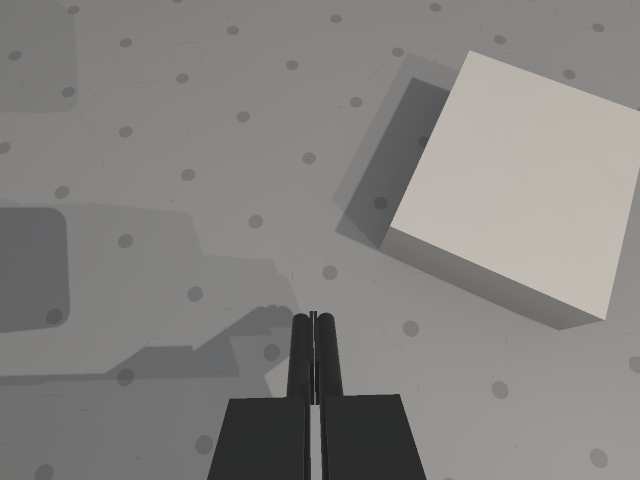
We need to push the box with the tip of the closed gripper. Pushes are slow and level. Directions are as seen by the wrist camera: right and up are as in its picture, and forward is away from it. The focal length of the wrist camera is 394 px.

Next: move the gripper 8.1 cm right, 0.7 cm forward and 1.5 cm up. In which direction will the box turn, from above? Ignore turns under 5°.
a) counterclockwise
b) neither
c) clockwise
a
